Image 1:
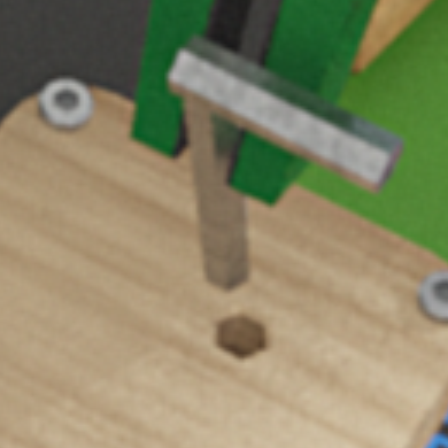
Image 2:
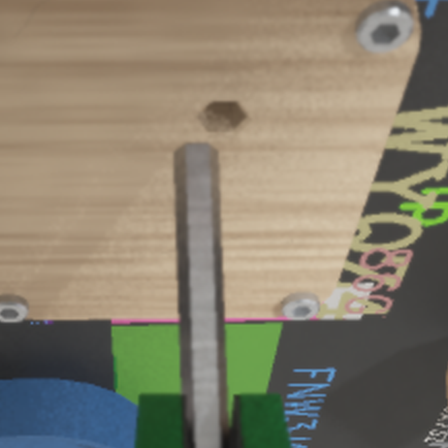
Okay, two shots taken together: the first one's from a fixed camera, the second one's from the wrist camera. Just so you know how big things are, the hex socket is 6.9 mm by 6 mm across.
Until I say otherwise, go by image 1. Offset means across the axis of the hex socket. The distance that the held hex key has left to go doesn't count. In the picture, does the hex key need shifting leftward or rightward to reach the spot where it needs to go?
It needs shifting rightward.

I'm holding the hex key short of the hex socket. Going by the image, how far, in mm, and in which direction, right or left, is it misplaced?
2.9 mm, left

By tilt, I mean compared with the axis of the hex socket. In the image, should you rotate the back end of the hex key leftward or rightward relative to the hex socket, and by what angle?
Rightward, 5°

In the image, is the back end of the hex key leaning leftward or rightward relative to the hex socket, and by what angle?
Leftward, 5°

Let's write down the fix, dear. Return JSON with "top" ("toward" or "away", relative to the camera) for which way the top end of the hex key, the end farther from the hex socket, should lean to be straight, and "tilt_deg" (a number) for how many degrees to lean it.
{"top": "away", "tilt_deg": 17}

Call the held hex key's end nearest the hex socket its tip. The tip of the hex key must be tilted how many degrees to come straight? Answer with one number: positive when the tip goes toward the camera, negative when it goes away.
+17°

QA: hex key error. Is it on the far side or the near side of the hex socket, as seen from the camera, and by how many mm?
Far side, 3.6 mm

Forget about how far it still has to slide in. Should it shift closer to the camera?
Yes
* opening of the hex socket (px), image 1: [241, 333]
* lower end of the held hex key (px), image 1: [227, 269]
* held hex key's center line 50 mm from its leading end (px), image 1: [212, 108]
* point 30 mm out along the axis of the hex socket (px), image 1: [271, 178]
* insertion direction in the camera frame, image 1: [-0.03, 0.46, 0.89]
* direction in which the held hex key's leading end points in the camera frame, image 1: [0.12, 0.20, 0.97]
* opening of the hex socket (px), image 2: [221, 120]
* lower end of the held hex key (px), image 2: [195, 149]
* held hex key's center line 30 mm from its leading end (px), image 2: [203, 372]
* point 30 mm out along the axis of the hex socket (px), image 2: [233, 306]
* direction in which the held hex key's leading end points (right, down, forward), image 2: [-0.02, -0.99, 0.11]
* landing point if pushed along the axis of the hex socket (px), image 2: [193, 108]
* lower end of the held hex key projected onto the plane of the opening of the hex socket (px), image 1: [221, 303]

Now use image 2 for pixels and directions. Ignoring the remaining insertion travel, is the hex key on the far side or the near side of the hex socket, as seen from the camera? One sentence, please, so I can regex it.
It is on the near side.

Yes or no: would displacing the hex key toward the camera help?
No

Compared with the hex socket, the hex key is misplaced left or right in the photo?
Left

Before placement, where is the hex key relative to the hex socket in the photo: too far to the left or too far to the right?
It's too far to the left.

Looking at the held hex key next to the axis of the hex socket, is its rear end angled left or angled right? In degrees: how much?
left, 1°
